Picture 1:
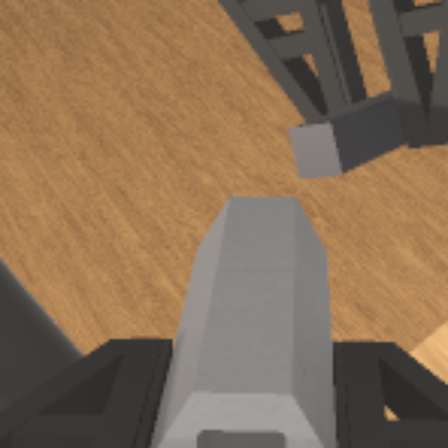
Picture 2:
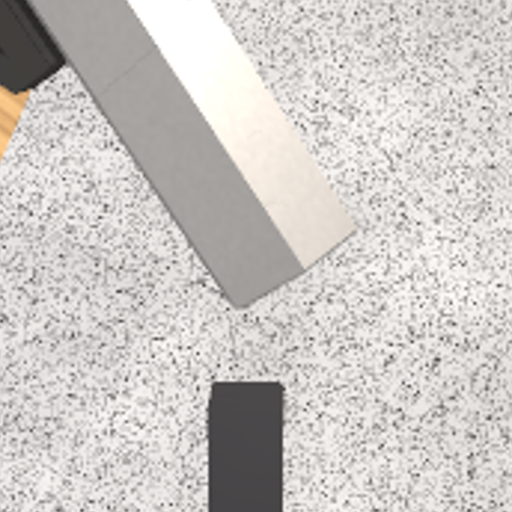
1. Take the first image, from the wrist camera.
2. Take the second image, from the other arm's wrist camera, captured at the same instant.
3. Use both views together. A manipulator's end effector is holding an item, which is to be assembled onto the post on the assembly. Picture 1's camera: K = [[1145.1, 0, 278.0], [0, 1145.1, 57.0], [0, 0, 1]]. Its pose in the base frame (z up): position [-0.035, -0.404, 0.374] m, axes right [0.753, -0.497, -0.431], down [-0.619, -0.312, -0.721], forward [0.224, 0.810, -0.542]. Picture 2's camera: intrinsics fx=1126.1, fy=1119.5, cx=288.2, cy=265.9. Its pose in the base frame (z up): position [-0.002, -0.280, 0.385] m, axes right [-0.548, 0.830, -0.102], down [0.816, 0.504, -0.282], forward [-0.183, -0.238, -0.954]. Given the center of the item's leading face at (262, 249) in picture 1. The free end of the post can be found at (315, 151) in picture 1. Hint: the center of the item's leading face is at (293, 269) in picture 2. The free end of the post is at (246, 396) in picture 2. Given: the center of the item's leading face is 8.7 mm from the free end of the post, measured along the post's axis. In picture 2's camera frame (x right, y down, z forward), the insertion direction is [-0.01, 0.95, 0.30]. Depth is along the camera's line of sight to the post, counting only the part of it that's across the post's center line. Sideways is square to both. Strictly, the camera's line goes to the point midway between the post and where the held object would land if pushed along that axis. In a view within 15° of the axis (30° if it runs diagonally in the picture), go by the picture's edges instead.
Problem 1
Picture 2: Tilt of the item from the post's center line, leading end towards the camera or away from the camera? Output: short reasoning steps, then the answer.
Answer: If it were straight, the item would be seen about 72° from end-on
It's seen about 83° from end-on
Its back end leans 83 - 72 = 11° away from the camera, so its leading end points towards the camera
Answer: towards
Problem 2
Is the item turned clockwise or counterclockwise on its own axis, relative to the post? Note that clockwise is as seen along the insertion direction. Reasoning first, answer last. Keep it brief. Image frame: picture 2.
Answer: Across its leading end, its midline runs from (234, 303) to (355, 233)
Matched to the post, that would run from (230, 309) to (358, 228)
So it's rolled about 16° clockwise
Answer: clockwise
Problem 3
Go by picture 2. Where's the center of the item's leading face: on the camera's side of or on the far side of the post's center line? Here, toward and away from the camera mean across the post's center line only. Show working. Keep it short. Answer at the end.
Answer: Picture 2: leading end at (293, 269), post at (246, 396)
Picture 1: leading end at (262, 249), post at (315, 151)
Let g be the gap along the axis, d the offset away from picture 2's camera, and s the offset to the right in picture 2
s ≈ 4.2 mm
In picture 2 it looks 11.6 mm out along the axis: 0.91 g + 0.41 d - 0.01 s = 11.6
In picture 1 it looks 8.0 mm across the axis (down is positive): 0.98 d - 0.2 s = 8.0
Solving: g = 8.7 mm, d = 9.0 mm
Answer: far side
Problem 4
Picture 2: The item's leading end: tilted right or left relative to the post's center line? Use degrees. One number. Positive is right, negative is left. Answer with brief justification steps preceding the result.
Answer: Leading end at (293, 269)
20 mm back along its center line: (171, 84)
If it were straight, that would be at (295, 49)
The difference has a component of 125.2 px left
At about 11.41 px/mm, that's 125.2 / 11.41 = 11.0 mm
Its back end leans asin(11.0 / 20) = 33° that way, so its leading end points right
Answer: 33
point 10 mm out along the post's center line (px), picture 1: (264, 172)
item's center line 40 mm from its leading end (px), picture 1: (245, 430)
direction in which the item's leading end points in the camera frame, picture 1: [0.02, -0.20, 0.98]
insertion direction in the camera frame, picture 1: [0.59, -0.17, 0.79]
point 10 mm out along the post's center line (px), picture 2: (245, 287)
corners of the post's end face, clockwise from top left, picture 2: (212, 381), (283, 382), (282, 412), (206, 412)
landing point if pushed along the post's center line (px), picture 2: (292, 357)
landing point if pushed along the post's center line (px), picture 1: (305, 227)
